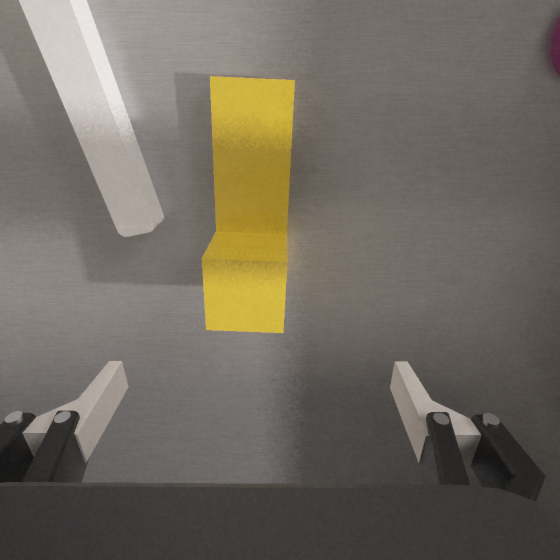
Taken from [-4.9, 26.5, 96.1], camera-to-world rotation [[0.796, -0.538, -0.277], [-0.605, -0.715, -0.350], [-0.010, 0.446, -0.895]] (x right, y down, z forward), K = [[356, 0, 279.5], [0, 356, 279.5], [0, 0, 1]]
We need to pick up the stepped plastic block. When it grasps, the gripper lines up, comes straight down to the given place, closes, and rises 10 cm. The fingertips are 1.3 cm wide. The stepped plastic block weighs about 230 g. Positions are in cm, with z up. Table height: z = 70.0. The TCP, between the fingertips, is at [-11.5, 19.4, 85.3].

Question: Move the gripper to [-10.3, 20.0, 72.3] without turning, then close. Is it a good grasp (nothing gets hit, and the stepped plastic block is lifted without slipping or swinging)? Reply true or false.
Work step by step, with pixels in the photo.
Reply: Open fingertips: [203, 235] and [352, 235]
Their height above the table: 2.3 cm
Way in: clear.
The fingers overlap it by 4.4 cm from their tips.
Width at the pads: 5.4 cm
Once gripped, the pads press on it about 10° from head-on.
Weight: about 230 g
Center of mass: [250, 239], 0.2 cm horizontally from the middle of where it's gripped
The pads can hold that.
Answer: true

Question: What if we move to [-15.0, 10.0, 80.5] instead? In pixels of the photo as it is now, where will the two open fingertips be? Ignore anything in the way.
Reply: [229, 441] and [395, 442]

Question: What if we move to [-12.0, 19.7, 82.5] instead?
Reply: [136, 335] and [361, 335]

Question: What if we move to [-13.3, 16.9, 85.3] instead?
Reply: [140, 429] and [383, 431]

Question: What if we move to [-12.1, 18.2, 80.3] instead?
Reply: [172, 331] and [368, 331]

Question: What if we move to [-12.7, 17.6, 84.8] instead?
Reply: [142, 407] and [384, 408]

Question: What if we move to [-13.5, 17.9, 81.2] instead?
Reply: [151, 356] and [350, 357]

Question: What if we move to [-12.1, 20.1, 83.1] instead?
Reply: [122, 339] and [358, 339]

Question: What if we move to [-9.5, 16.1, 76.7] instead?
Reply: [240, 299] and [407, 299]
